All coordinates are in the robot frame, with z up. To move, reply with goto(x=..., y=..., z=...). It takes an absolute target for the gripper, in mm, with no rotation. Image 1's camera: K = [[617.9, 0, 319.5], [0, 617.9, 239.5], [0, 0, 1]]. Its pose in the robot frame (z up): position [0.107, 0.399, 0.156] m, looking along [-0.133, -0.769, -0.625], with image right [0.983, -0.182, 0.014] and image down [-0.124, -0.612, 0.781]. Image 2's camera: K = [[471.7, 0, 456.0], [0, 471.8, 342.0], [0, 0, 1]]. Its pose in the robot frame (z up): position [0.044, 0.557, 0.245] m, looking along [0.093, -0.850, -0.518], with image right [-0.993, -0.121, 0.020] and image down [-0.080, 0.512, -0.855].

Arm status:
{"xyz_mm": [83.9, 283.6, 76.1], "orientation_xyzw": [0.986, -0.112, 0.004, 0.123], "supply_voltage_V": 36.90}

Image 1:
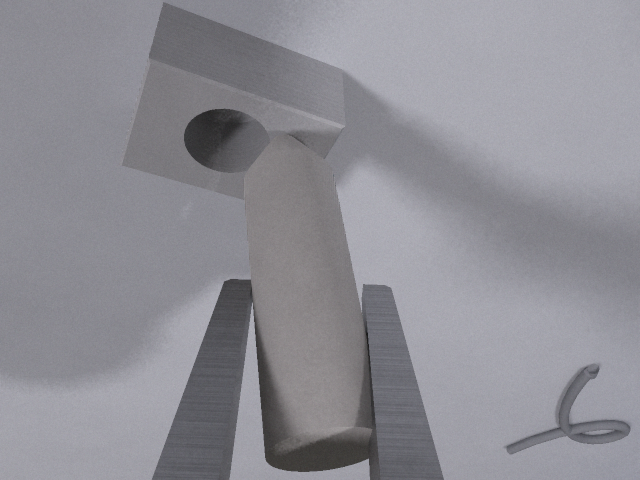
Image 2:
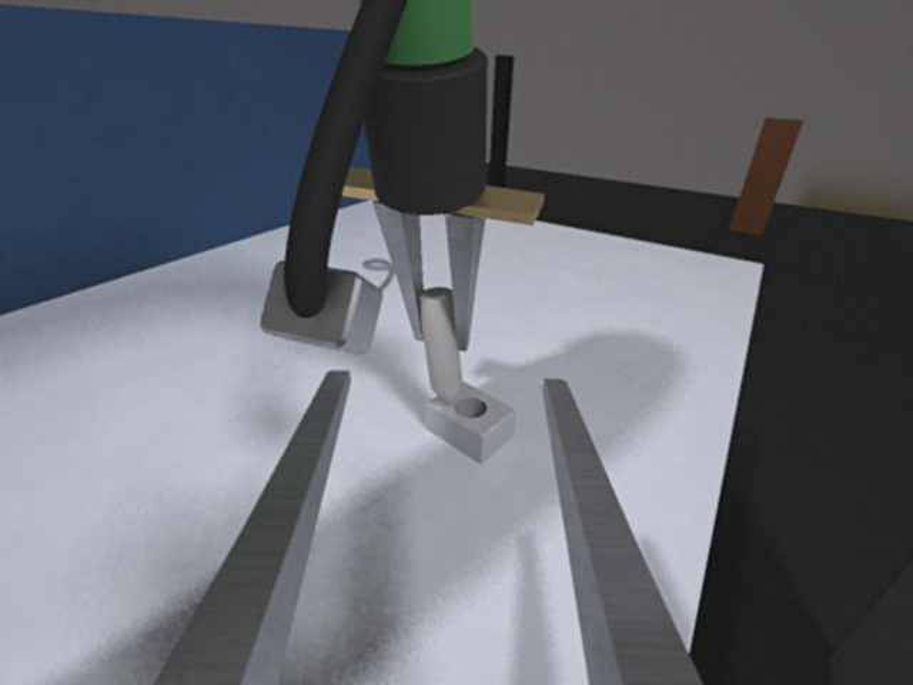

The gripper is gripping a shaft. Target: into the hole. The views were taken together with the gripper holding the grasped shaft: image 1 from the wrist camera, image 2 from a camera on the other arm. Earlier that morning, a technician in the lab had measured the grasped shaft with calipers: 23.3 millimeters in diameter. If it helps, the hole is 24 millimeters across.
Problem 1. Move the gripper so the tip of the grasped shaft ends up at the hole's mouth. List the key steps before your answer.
Now at [83.9, 283.6, 76.1]
Move by [-16.4, -0.8, -5.3]
x: 83.9 - 16.4 = 67.5
y: 283.6 - 0.8 = 282.8
z: 76.1 - 5.3 = 70.8
Final answer: goto(x=67.5, y=282.8, z=70.8)
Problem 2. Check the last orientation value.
[0.986, -0.112, 0.004, 0.123]
